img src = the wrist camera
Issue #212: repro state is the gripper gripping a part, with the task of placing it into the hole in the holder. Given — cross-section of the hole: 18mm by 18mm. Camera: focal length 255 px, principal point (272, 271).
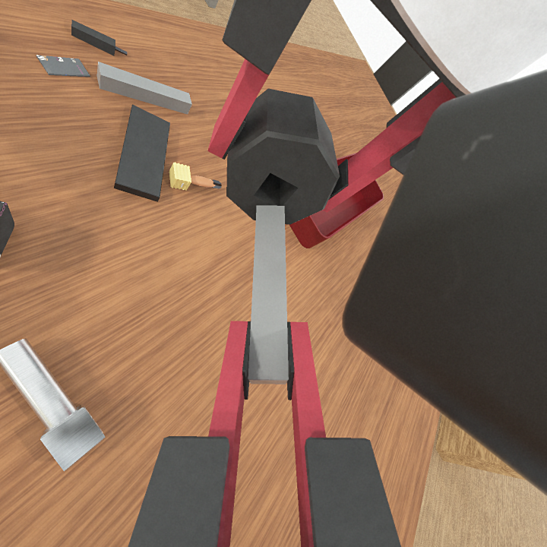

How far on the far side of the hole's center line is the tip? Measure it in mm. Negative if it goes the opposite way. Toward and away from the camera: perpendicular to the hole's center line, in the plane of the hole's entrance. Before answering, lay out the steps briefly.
Tip at (270, 214), hole at (275, 191)
Gap along the axis ≈ 0.6 mm
Pushed straight in, it lands at (270, 214)
Its miss has a component of 22.1 px to the far side
Scale that way ≈ 1.29 px/mm
Offset = 22.1 / 1.29 = 17.1 mm
Answer: 17.1
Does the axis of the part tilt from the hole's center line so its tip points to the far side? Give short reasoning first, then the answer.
Tip at (270, 214)
50 mm back along its center line: (269, 289)
If it were straight, that would be at (269, 287)
The difference has a component of 1.6 px to the far side
At about 0.91 px/mm, that's 1.6 / 0.91 = 1.8 mm
Its rear end leans asin(1.8 / 50) = 2° that way, so its tip points to the near side
Answer: No
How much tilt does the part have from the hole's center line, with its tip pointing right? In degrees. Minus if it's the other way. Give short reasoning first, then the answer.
Tip at (270, 214)
50 mm back along its center line: (269, 289)
If it were straight, that would be at (269, 287)
The difference has a component of 0.2 px right
At about 1.96 px/mm, that's 0.2 / 1.96 = 0.1 mm
Its rear end leans asin(0.1 / 50) = 0° that way
Answer: 0
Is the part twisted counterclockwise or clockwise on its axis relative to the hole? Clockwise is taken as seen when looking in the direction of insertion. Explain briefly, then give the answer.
Across its tip, its midline runs from (257, 214) to (283, 214)
Matched to the hole, that would run from (258, 209) to (281, 219)
So it's rolled about 31° counterclockwise
Answer: Counterclockwise
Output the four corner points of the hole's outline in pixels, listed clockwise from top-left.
(270, 172), (298, 187), (280, 208), (253, 195)
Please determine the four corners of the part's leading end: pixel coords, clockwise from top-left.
(256, 204), (284, 205), (283, 223), (257, 223)
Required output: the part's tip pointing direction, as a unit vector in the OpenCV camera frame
[0.01, -0.87, 0.49]
